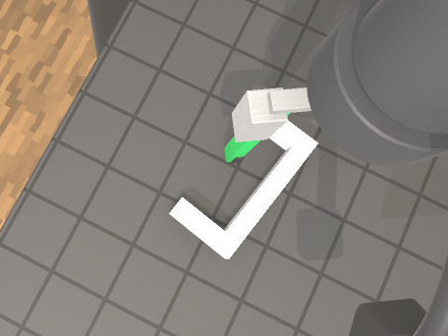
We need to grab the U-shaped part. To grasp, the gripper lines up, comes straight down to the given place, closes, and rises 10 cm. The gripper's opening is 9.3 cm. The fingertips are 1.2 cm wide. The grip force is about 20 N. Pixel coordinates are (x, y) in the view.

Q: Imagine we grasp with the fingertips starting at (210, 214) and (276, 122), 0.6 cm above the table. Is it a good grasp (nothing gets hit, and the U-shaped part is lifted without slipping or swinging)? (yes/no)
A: no
